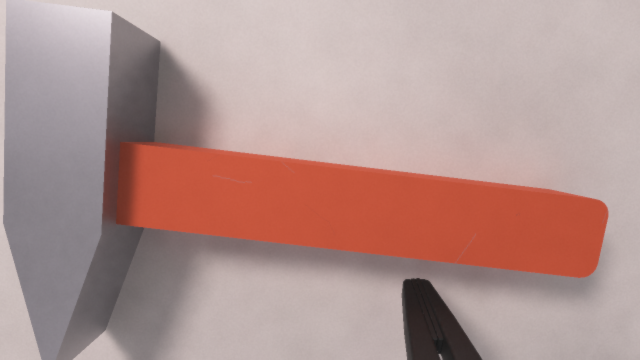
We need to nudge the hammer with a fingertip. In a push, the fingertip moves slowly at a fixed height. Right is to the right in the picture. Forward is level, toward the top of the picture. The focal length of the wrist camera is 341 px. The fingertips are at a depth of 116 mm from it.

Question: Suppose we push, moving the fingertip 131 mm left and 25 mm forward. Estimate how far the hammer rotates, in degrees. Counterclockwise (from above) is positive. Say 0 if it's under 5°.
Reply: -40

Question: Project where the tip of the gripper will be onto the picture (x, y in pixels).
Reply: (21, 213)

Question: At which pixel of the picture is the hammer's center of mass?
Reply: (111, 167)

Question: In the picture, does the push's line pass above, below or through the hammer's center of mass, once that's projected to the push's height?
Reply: Below it
